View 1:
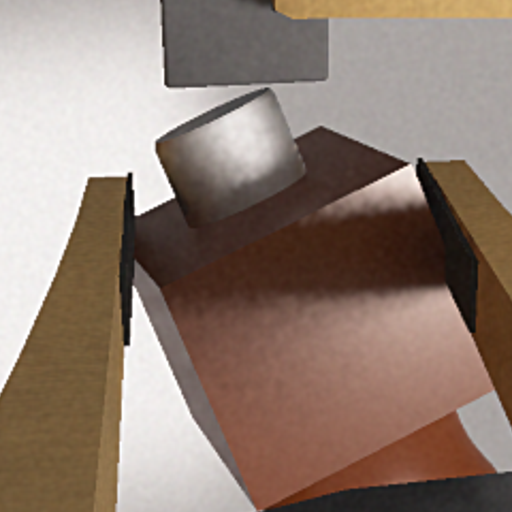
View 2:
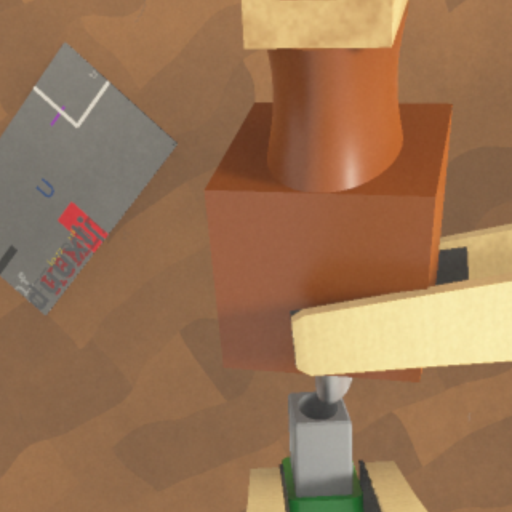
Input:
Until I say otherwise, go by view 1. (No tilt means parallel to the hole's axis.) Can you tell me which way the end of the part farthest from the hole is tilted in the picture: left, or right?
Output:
Right

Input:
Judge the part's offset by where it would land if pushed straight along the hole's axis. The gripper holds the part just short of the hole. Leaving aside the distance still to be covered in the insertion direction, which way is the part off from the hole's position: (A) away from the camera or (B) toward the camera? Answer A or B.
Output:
B

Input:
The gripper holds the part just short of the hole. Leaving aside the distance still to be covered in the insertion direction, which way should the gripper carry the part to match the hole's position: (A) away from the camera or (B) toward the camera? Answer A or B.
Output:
A

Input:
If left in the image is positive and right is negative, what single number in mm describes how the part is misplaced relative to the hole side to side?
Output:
+3.7 mm

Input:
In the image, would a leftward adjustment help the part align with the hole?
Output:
No
